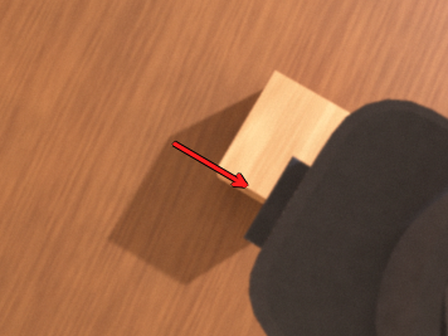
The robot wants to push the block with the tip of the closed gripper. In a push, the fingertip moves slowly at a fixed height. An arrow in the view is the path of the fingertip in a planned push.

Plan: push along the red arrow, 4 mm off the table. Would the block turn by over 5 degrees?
Yes
